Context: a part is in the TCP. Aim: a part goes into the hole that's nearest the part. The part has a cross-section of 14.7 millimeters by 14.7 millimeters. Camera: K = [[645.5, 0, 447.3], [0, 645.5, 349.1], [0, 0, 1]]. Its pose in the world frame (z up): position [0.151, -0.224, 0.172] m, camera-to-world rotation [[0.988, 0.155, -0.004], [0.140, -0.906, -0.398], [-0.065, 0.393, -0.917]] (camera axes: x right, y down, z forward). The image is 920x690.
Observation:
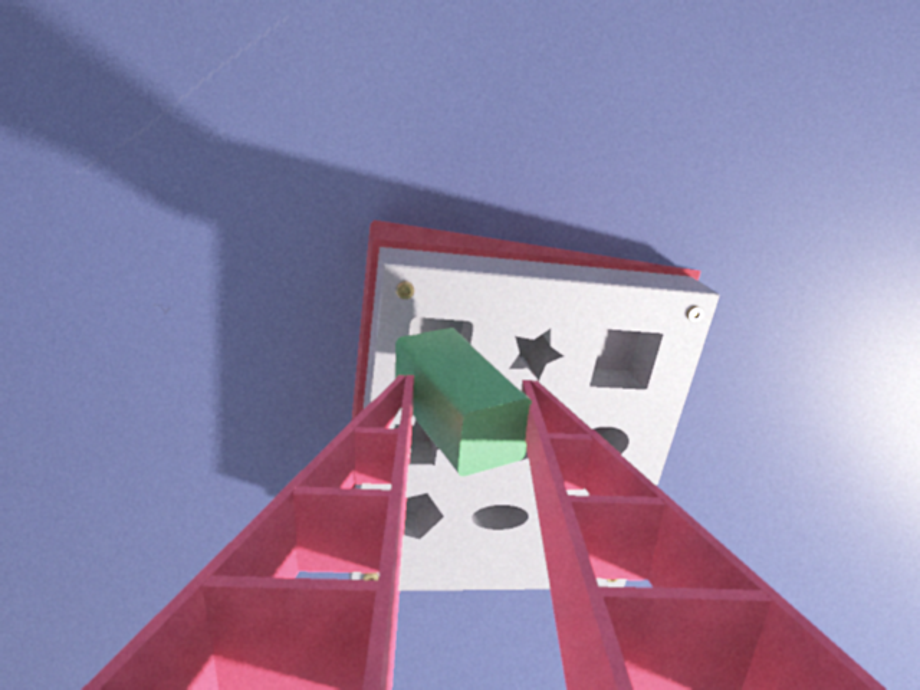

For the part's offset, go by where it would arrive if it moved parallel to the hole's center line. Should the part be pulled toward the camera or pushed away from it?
pushed
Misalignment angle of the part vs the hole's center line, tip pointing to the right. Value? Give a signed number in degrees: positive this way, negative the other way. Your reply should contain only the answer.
-16
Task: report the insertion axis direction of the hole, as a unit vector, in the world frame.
[-0.22, 0.00, -0.97]
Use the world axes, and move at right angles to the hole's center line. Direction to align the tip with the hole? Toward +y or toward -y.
-y
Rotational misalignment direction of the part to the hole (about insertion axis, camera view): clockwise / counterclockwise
counterclockwise
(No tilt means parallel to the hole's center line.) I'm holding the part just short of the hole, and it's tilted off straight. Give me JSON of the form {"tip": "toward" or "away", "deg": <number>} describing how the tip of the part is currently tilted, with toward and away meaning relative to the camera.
{"tip": "toward", "deg": 9}
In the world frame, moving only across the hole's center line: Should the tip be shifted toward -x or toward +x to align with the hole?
+x
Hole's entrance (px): (439, 348)
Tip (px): (425, 361)
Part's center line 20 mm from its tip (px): (467, 407)
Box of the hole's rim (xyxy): [404, 316, 475, 378]
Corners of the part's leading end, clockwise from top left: (395, 337), (456, 326), (452, 383), (394, 395)
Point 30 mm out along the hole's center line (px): (461, 410)
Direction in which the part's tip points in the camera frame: [-0.45, -0.45, 0.77]
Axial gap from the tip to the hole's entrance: 10.7 mm
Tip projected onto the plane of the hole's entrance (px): (419, 341)
